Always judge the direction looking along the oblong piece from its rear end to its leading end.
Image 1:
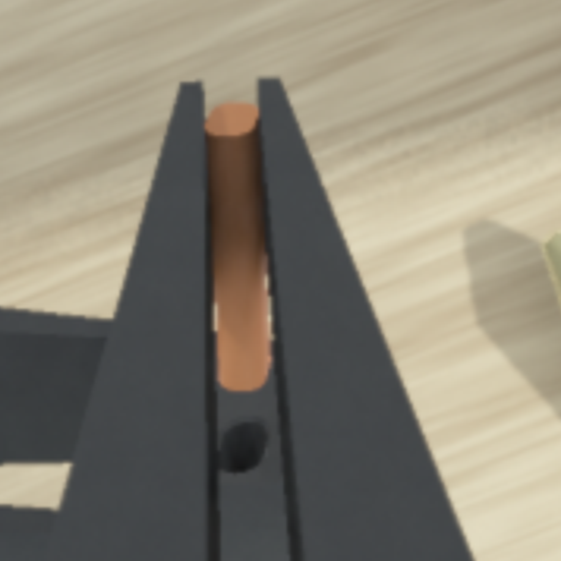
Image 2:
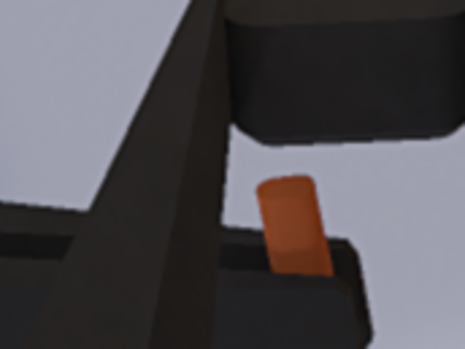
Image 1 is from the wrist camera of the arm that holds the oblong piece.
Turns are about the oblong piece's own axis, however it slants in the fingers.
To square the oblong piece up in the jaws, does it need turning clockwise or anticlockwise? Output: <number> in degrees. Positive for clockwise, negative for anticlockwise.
-11
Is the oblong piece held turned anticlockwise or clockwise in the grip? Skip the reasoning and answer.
Clockwise
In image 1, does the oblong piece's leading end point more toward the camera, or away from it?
Away
